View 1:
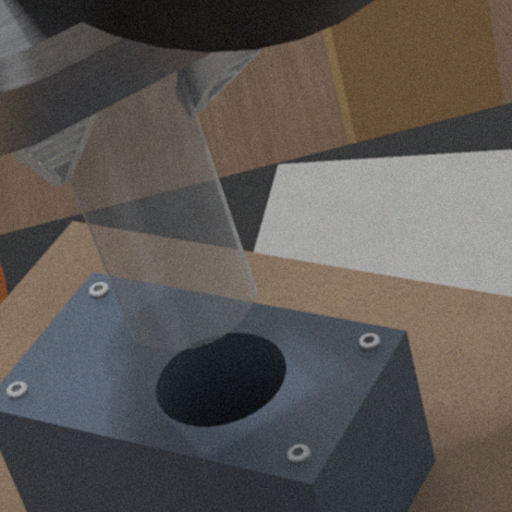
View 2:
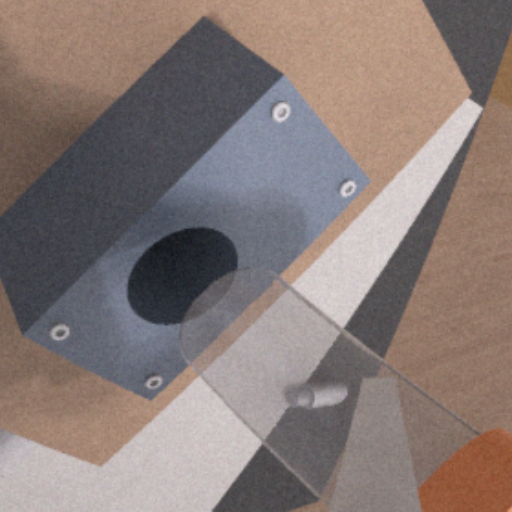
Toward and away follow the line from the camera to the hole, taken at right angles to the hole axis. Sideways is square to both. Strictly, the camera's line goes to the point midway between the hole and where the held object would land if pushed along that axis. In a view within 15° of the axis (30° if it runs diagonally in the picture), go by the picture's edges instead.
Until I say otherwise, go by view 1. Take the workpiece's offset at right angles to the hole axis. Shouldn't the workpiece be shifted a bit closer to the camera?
Yes
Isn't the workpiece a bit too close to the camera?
No
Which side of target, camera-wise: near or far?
Far.
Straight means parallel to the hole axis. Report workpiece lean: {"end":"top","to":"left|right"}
{"end":"top","to":"left"}
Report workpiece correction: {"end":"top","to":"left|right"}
{"end":"top","to":"right"}
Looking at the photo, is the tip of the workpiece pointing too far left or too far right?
It's pointing too far right.
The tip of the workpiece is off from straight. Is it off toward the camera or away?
toward
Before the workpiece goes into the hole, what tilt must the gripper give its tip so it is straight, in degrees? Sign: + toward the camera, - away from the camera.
-6°
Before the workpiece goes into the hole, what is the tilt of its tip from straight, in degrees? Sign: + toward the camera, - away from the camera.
+6°
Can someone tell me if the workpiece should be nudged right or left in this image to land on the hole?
It should be nudged right.
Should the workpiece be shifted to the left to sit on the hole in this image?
No
